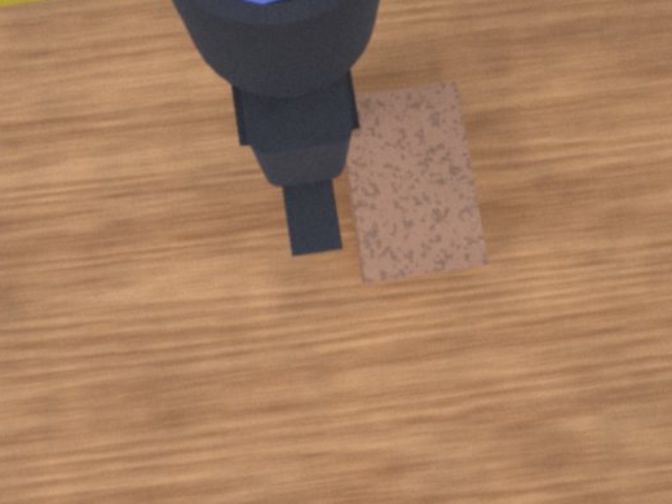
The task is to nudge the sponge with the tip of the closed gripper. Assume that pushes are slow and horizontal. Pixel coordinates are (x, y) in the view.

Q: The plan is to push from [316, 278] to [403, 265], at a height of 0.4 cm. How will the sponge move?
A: It slides, and turns counterclockwise by about 25° (seen from above).
